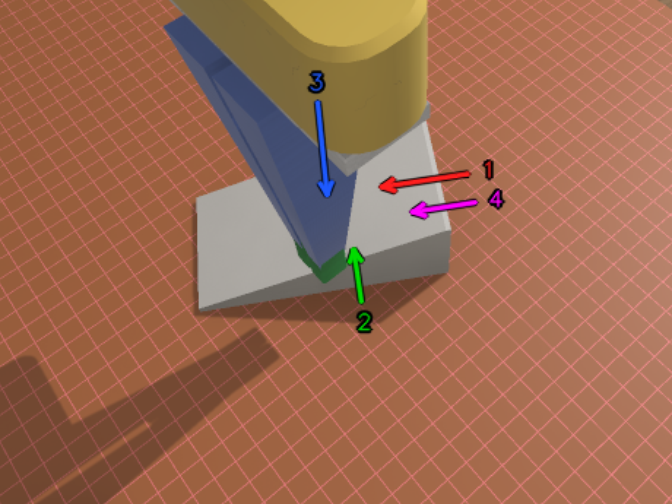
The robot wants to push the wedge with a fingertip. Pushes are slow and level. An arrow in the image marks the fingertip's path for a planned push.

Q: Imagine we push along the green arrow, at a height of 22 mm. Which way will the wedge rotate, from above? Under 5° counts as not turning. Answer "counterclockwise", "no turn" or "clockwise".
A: no turn
